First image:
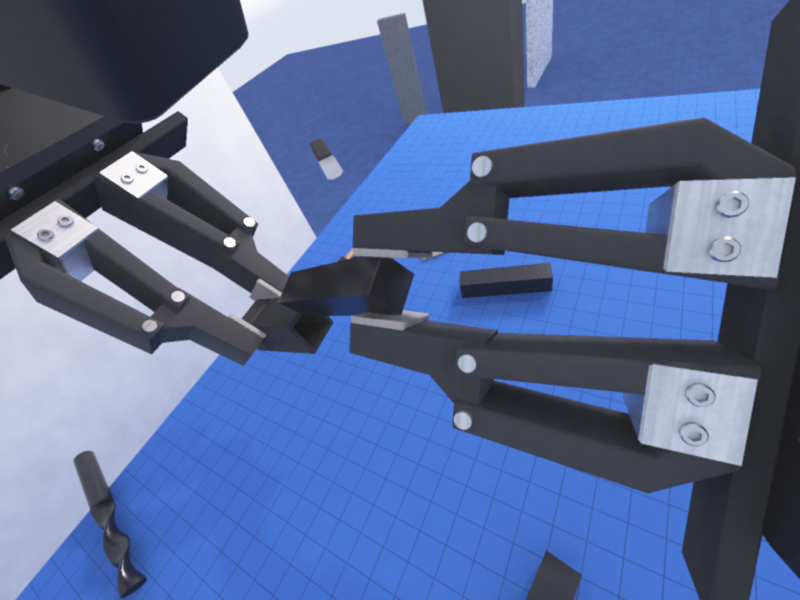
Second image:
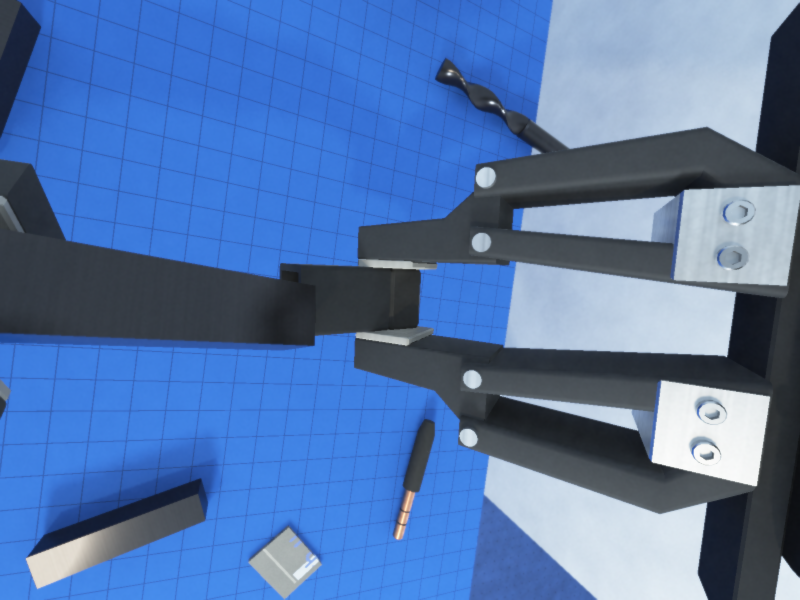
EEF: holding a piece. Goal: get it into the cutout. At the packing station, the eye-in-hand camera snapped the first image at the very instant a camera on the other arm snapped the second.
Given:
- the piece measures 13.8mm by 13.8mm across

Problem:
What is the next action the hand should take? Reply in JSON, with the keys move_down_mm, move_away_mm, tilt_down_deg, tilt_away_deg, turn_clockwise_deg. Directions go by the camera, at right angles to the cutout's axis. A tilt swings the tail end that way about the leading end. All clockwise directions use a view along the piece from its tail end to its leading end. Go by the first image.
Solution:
{"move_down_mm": 13.2, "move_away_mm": 9.3, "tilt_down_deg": 0, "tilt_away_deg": 15, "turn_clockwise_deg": 16}
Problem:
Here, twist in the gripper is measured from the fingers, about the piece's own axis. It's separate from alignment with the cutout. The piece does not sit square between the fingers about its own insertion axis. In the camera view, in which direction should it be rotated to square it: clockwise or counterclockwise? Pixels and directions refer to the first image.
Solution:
Counterclockwise
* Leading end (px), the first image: (298, 294)
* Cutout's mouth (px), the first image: (312, 325)
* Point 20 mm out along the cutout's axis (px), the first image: (346, 325)
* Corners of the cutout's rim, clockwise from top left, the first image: (310, 301), (329, 322), (313, 348), (293, 327)
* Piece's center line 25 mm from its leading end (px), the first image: (329, 291)
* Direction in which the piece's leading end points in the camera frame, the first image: [-0.66, 0.04, 0.75]
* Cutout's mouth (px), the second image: (289, 298)
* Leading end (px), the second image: (299, 319)
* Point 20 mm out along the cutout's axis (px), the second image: (208, 299)
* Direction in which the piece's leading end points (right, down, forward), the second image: [0.68, 0.13, 0.72]
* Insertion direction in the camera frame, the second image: [0.83, -0.02, 0.56]
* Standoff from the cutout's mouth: 2 mm
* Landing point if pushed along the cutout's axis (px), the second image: (309, 318)
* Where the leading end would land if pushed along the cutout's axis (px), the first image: (294, 294)
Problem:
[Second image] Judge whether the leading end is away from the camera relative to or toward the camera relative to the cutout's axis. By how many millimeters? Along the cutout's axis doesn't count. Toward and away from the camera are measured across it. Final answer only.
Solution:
15 mm toward
